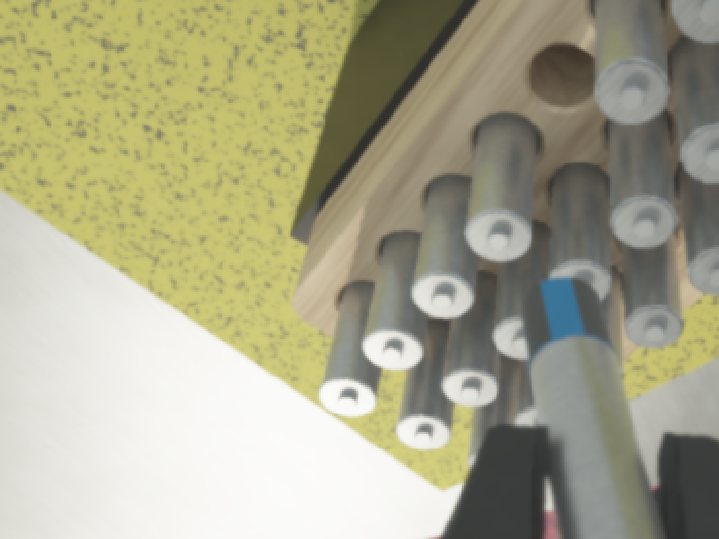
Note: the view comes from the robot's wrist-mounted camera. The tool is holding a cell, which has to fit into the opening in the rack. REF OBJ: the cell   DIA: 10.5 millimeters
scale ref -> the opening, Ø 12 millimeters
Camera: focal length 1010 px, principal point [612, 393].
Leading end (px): [560, 309]
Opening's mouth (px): [563, 78]
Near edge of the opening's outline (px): [564, 45]
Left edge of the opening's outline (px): [528, 77]
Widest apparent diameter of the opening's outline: 71 px
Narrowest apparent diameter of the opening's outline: 64 px
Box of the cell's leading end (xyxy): [521, 276, 599, 339]
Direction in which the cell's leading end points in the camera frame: [-0.17, -0.65, 0.74]
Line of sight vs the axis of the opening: 31°
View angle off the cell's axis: 37°
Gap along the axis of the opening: 57.0 mm
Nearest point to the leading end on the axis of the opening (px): [557, 315]
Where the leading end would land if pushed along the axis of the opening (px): [566, 72]

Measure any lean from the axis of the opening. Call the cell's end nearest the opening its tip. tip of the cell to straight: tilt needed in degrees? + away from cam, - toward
-7°

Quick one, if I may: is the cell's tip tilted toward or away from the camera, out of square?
Away

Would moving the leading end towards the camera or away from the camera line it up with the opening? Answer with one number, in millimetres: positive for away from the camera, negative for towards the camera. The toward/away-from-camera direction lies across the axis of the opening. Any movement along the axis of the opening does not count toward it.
+1.2
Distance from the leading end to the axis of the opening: 1.3 mm
